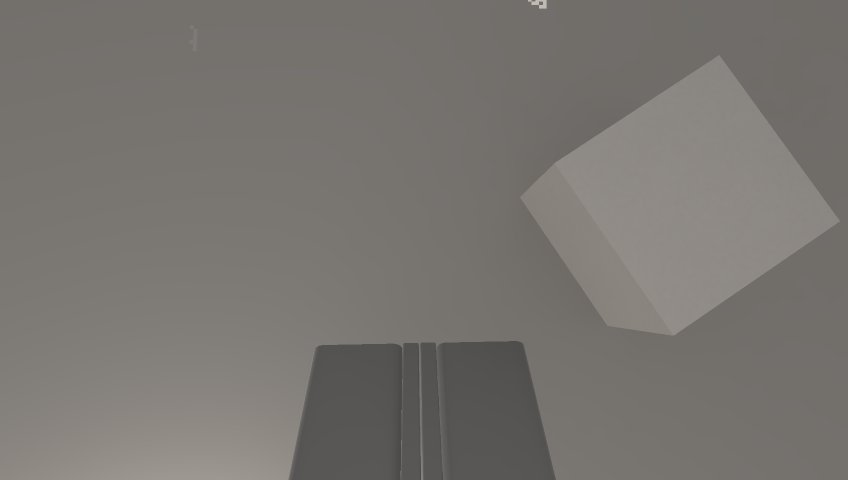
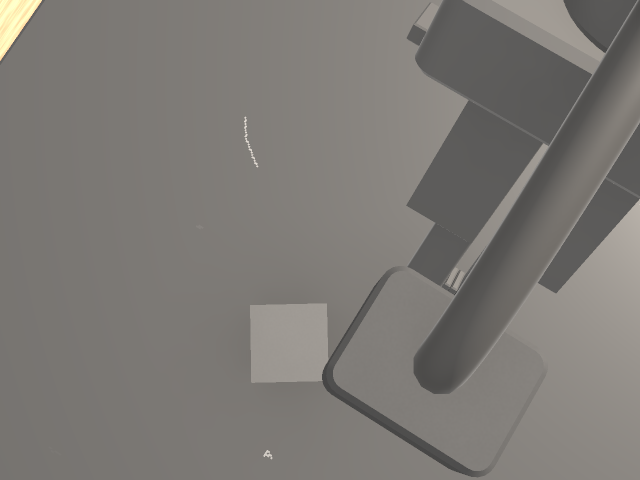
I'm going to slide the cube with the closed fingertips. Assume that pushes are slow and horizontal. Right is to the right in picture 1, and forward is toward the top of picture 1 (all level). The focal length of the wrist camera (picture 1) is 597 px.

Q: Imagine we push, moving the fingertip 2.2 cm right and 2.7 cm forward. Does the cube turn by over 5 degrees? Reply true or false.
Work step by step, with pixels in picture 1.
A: The push goes from [419, 364] to [559, 192].
In picture 1, it goes mostly up.
The center of mass is at [656, 207].
The push's line passes left of the center of mass.
Pushing up, left of the center of mass, turns it clockwise.
Answer: true

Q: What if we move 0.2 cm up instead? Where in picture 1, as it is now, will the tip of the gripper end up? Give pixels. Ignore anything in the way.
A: [419, 365]
